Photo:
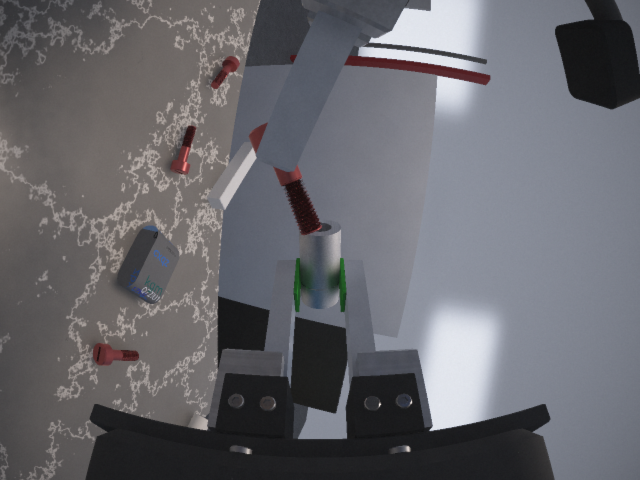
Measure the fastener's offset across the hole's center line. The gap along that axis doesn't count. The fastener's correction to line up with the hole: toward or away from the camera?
Away
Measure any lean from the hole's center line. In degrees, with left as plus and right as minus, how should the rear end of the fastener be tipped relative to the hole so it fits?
-21°
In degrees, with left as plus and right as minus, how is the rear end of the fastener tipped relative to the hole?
+21°
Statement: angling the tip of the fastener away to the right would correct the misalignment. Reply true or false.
false
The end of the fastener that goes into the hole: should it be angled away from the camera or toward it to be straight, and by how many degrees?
Away from the camera, 12°
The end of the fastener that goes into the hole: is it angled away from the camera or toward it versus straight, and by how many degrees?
Toward the camera, 12°
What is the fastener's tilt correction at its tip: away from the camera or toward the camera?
The tip needs 12° away from the camera.
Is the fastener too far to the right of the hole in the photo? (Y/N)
N
